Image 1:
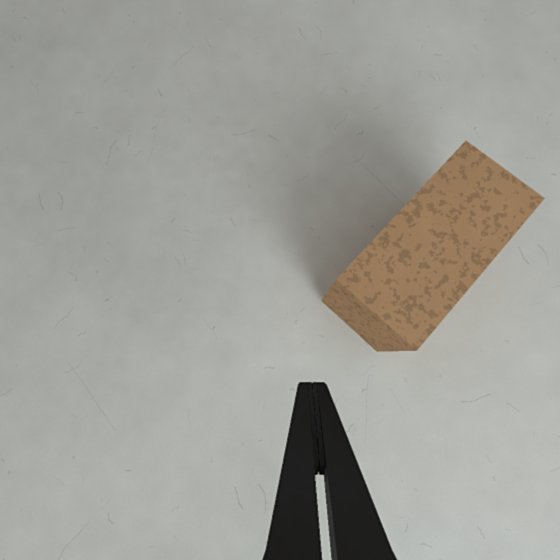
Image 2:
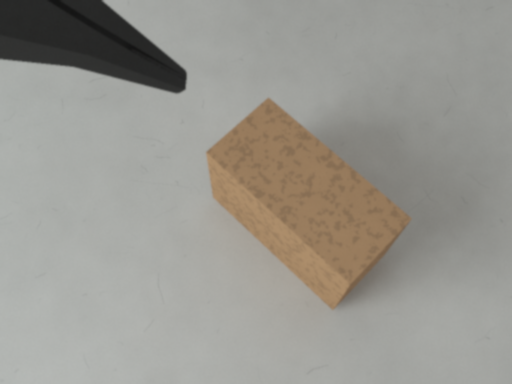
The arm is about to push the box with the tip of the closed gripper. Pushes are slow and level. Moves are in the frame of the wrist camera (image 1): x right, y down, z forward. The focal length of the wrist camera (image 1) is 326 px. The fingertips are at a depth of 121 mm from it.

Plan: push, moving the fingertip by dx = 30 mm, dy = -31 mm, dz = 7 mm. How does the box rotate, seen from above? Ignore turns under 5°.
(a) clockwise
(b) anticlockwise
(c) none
c

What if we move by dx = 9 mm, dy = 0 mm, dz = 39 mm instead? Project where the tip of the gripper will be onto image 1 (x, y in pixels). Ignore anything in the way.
(322, 360)

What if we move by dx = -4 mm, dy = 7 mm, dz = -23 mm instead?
(305, 432)

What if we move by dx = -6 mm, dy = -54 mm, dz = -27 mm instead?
(299, 229)

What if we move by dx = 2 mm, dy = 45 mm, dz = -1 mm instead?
(317, 509)
